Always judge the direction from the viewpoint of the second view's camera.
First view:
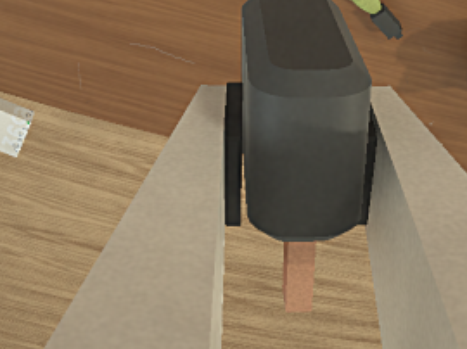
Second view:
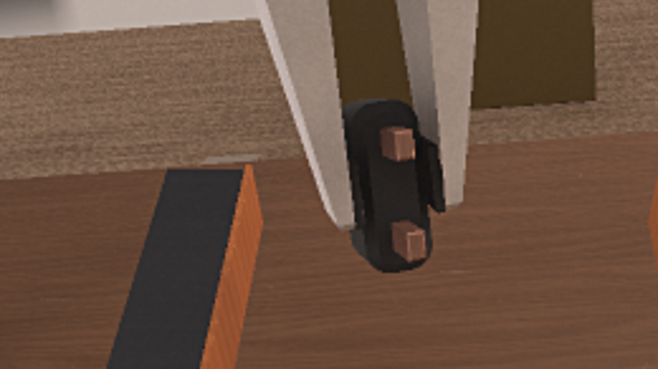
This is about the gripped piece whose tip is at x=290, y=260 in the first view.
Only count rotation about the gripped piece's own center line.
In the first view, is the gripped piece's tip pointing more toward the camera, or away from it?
away
